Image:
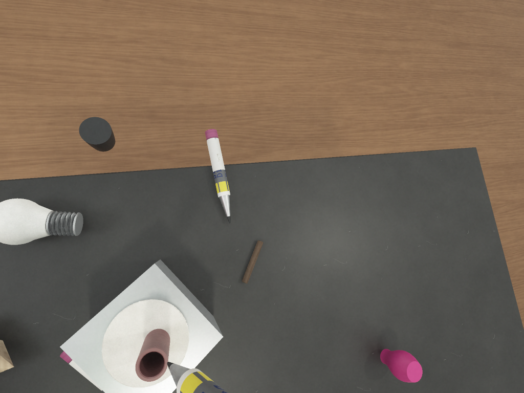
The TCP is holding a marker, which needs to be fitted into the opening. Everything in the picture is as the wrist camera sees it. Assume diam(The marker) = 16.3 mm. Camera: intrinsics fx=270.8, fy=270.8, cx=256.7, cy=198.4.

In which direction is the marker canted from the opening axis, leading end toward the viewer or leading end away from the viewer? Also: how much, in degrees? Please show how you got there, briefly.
Leading end at [168, 363]
30 mm back along its center line: [186, 380]
If it were straight, that would be at [166, 384]
The difference has a component of 2.8 px toward the viewer
At about 1.96 px/mm, that's 2.8 / 1.96 = 1.4 mm
Its tail end leans asin(1.4 / 30) = 3° that way, so its leading end points away from the viewer
So: Away, 3°
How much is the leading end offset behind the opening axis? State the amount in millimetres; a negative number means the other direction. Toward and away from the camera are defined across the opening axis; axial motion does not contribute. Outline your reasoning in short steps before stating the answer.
Leading end at [168, 363], opening at [151, 364]
Gap along the axis ≈ 19.5 mm
Pushed straight in, it lands at [169, 352]
Its miss has a component of 12.9 px toward the viewer
Scale that way ≈ 1.52 px/mm
Offset = 12.9 / 1.52 = 8.5 mm
So: -8.5
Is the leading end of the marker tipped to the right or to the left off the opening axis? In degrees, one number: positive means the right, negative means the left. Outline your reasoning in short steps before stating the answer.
Leading end at [168, 363]
30 mm back along its center line: [186, 380]
If it were straight, that would be at [166, 384]
The difference has a component of 19.5 px to the right
At about 1.8 px/mm, that's 19.5 / 1.8 = 10.8 mm
Its tail end leans asin(10.8 / 30) = 21° that way, so its leading end points to the left
So: -21
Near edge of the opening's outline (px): [154, 352]
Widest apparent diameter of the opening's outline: 27 px
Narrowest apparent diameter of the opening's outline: 23 px
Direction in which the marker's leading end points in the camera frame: [-0.60, 0.14, 0.78]
